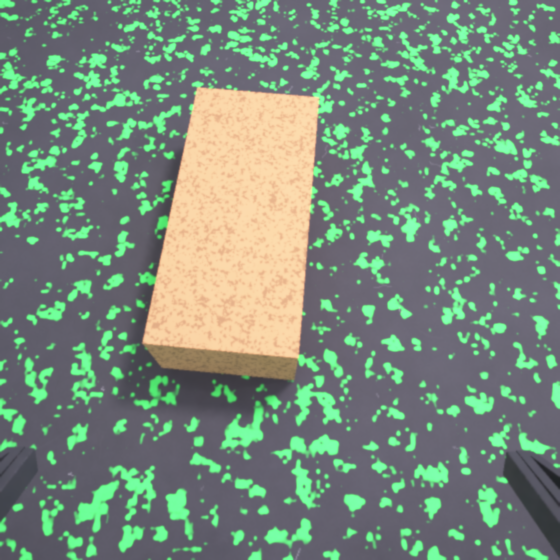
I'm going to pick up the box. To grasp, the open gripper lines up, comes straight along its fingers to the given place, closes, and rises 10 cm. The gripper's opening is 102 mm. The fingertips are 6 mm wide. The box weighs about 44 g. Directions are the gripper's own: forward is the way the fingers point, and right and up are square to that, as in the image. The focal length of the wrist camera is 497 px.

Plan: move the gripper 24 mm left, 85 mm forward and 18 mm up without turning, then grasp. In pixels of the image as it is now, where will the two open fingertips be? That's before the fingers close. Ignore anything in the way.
(72, 274) and (346, 277)

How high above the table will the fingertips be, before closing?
18 mm

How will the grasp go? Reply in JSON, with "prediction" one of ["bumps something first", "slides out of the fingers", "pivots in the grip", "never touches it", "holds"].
{"prediction": "holds"}

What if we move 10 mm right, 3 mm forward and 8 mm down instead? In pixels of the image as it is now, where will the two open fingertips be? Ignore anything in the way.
(93, 483) and (537, 486)
